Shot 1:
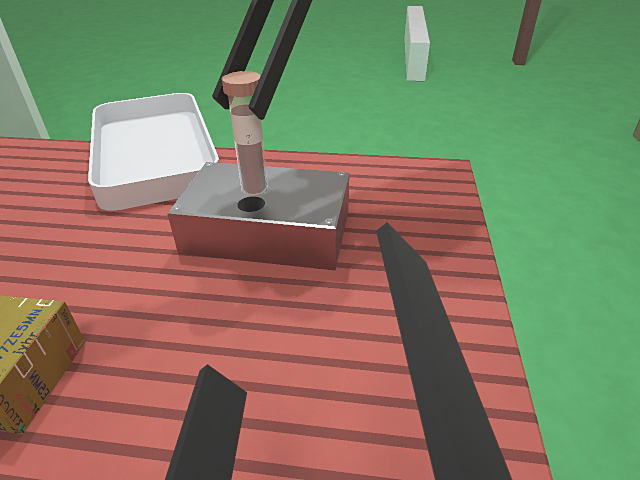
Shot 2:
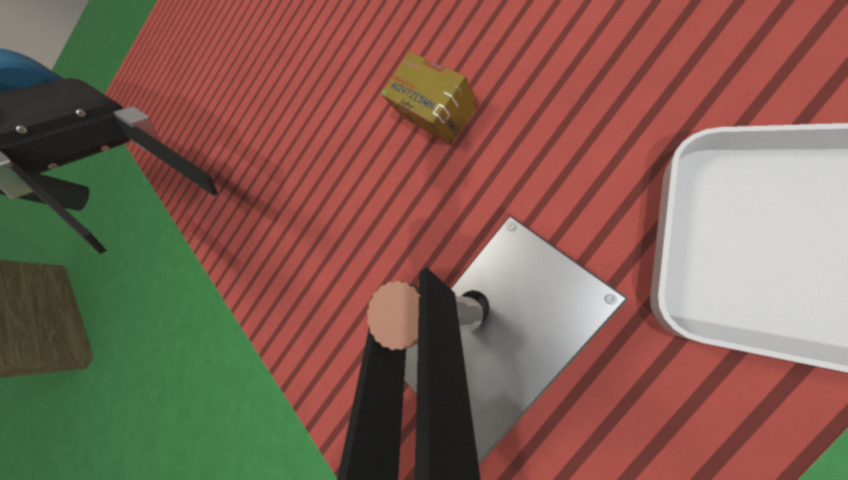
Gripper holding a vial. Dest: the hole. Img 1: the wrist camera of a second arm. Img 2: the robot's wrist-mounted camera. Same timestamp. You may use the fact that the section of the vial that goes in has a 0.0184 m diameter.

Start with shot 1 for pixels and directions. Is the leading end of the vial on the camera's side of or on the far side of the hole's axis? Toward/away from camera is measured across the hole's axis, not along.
far side
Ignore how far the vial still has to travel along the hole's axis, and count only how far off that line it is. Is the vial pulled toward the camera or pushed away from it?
pushed
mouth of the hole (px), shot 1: (251, 204)
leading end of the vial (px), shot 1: (254, 189)
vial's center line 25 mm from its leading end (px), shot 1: (250, 157)
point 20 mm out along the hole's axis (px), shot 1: (248, 179)
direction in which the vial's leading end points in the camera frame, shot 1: [0.01, 0.79, 0.61]
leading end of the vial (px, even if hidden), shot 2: (467, 314)
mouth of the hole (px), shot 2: (473, 307)
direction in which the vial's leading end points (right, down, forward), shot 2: [0.43, 0.20, 0.88]
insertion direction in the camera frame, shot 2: [0.43, 0.20, 0.88]
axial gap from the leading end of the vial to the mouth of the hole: 11 mm
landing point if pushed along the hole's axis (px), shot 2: (473, 314)
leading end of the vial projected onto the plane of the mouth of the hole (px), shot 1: (256, 202)
